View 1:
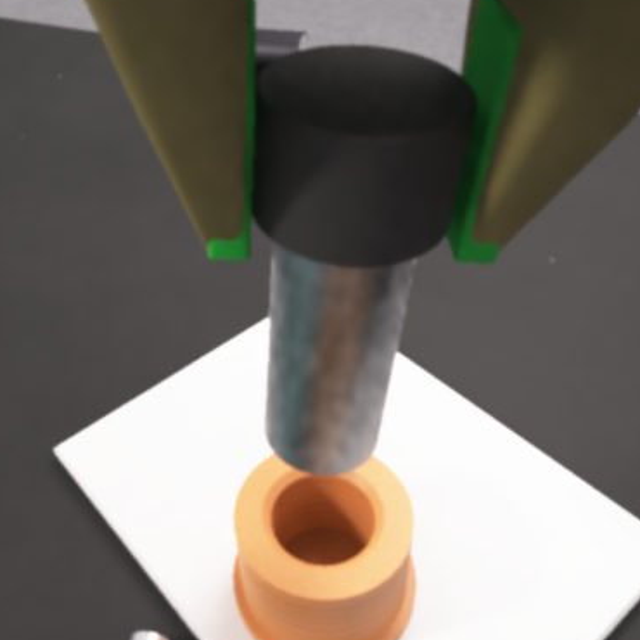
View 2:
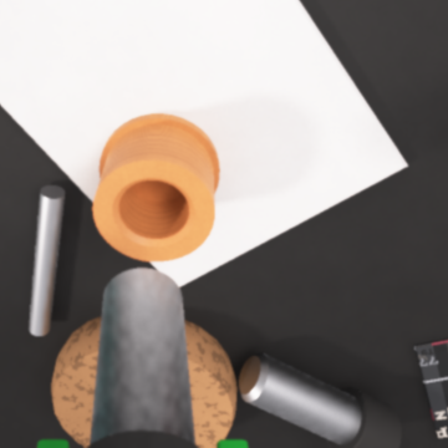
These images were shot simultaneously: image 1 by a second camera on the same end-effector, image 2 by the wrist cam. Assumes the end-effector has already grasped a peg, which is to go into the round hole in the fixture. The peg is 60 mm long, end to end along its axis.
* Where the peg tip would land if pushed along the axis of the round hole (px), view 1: x=321, y=530

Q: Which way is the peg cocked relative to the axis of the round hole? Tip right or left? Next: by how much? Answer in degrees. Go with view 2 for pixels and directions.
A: 5 deg left

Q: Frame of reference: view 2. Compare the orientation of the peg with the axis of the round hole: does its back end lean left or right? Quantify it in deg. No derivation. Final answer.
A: 5 deg right
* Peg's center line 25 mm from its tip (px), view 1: x=334, y=321
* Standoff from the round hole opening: 27.7 mm
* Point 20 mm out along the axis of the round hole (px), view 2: x=147, y=260

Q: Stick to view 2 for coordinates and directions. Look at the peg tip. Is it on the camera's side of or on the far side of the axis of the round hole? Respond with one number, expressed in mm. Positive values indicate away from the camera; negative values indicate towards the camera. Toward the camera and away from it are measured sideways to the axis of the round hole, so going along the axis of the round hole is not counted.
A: 3.7

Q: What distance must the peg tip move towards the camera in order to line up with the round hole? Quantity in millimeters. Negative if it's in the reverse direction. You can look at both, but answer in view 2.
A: 3.7
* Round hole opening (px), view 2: x=153, y=213
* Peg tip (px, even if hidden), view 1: x=320, y=436
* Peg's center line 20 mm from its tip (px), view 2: x=142, y=361
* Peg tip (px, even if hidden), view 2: x=142, y=293
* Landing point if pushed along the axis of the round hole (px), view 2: x=152, y=224
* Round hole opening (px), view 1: x=322, y=513

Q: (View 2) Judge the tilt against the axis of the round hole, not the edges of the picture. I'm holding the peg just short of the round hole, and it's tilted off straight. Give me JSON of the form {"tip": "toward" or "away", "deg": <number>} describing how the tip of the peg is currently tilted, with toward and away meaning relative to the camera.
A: {"tip": "away", "deg": 2}

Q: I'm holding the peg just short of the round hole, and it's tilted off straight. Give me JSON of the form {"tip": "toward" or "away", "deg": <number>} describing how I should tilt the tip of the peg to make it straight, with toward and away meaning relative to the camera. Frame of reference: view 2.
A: {"tip": "toward", "deg": 2}
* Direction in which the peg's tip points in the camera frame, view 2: [0.00, -0.45, 0.89]
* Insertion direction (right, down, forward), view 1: [0.08, 0.75, 0.66]

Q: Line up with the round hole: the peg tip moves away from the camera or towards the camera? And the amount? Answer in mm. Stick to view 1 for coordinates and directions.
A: 3.7 mm away
